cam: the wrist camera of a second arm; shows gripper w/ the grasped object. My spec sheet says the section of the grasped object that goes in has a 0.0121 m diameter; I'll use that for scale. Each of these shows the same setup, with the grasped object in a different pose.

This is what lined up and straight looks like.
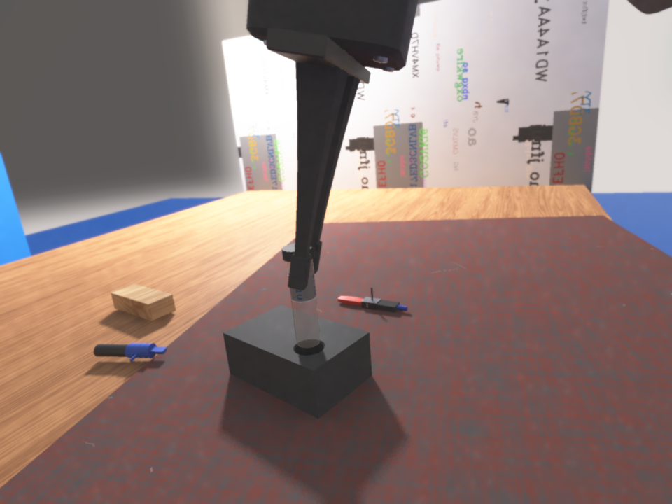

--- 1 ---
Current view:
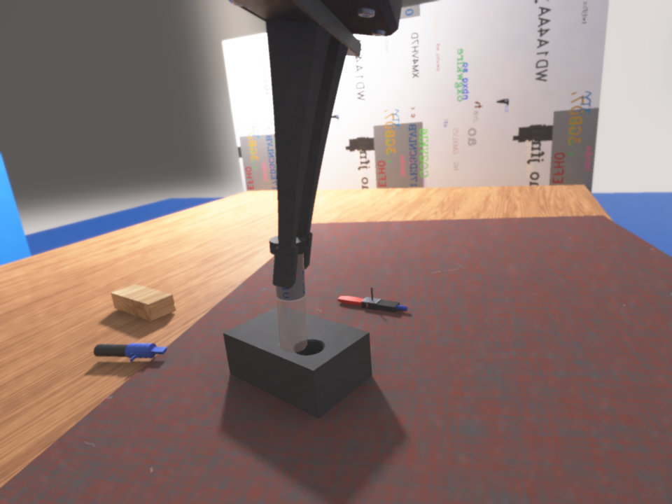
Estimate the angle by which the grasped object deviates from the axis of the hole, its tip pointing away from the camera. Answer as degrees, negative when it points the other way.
1
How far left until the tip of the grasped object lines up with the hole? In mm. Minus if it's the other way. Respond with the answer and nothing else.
-7
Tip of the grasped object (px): (293, 346)
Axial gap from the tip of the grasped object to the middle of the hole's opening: 12 mm

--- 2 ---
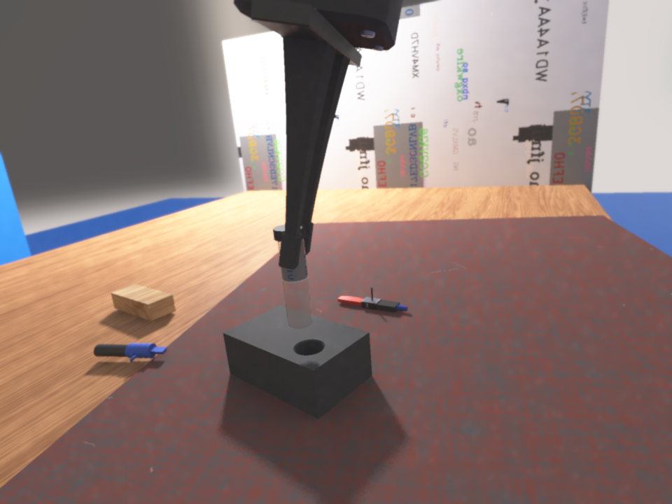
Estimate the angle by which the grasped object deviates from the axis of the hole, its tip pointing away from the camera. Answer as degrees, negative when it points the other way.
0
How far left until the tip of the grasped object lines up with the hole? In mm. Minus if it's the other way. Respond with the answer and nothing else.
-3
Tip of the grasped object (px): (300, 323)
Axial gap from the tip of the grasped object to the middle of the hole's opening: 11 mm

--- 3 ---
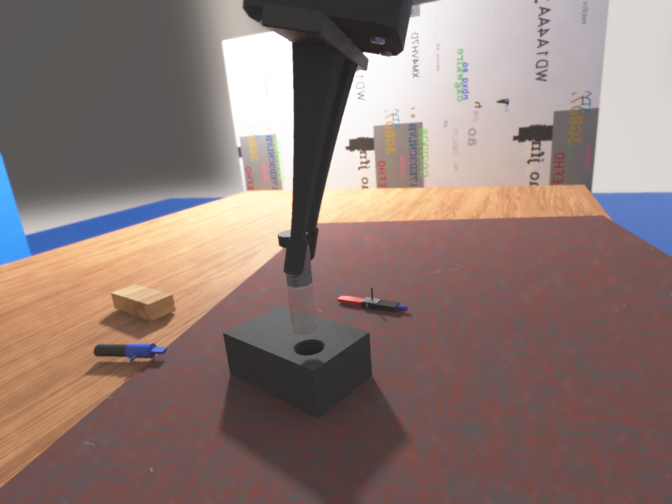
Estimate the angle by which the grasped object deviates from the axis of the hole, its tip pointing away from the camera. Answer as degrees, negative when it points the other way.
0
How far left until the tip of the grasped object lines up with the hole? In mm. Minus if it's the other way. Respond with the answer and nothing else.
-1
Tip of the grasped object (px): (304, 329)
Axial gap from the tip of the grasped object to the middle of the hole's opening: 9 mm

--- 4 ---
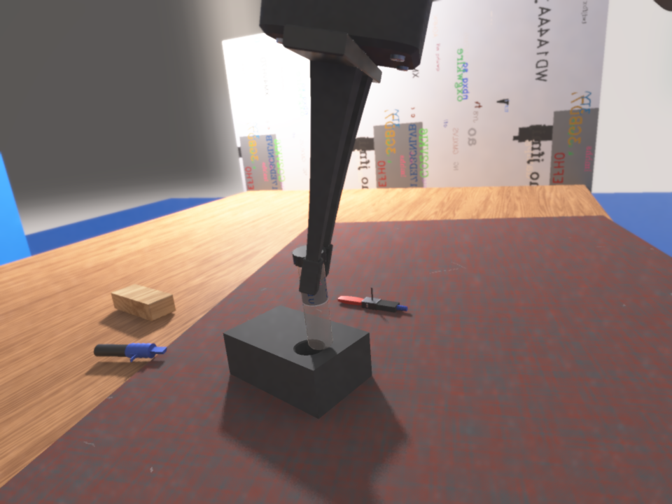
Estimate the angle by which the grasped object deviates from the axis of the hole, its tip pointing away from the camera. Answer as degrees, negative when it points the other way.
5
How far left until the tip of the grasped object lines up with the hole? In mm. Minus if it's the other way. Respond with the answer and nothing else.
6
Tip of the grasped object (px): (320, 343)
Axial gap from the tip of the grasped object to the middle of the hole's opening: 2 mm

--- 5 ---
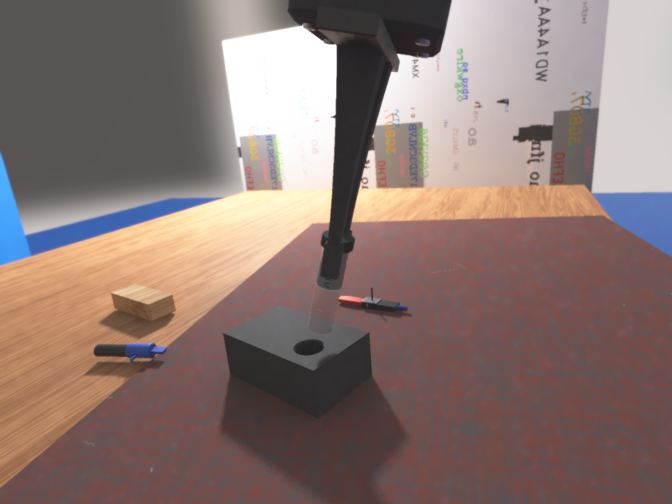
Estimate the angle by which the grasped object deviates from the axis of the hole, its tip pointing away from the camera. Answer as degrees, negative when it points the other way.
7
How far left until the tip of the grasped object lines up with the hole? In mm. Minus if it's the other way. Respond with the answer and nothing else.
6
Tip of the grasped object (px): (320, 327)
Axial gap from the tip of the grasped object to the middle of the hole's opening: 8 mm

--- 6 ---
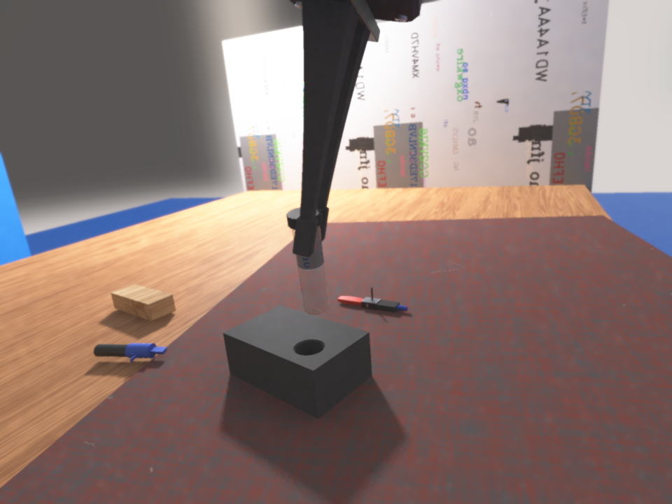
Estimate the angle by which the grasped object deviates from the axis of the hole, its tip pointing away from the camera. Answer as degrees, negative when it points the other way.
9
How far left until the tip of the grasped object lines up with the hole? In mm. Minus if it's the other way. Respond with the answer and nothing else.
6
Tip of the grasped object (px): (316, 308)
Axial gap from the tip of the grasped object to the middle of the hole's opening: 21 mm

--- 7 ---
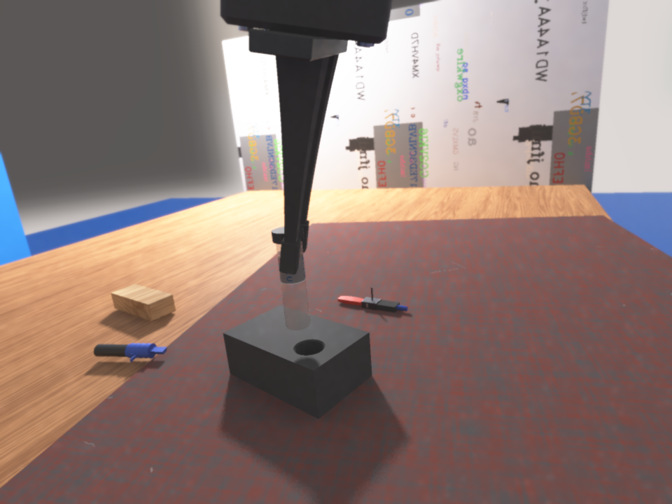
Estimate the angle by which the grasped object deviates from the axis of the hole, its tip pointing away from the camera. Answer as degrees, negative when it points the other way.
0
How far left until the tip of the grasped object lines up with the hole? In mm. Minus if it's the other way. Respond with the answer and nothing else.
-4
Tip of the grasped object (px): (298, 325)
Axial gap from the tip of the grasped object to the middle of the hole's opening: 10 mm
